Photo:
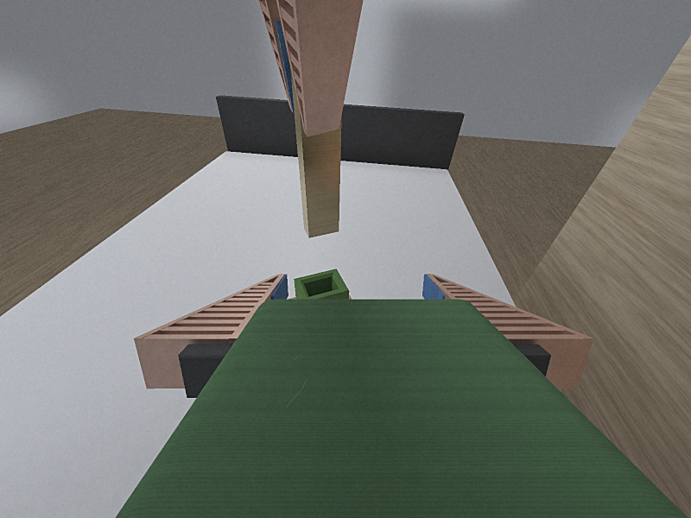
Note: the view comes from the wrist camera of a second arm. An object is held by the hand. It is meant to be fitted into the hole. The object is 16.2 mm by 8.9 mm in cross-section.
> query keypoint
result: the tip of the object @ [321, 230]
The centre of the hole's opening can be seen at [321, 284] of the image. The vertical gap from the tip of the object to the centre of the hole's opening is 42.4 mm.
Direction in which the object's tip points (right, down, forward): [-0.04, 0.74, 0.68]
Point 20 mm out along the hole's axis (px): [320, 260]
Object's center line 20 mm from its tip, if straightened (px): [320, 195]
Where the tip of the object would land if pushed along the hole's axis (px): [322, 286]

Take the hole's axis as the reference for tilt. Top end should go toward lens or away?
away

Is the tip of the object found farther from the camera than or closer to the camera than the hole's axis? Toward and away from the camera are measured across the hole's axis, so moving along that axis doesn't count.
Closer

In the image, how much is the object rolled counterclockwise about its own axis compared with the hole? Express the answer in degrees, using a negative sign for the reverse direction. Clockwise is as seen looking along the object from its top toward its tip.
0
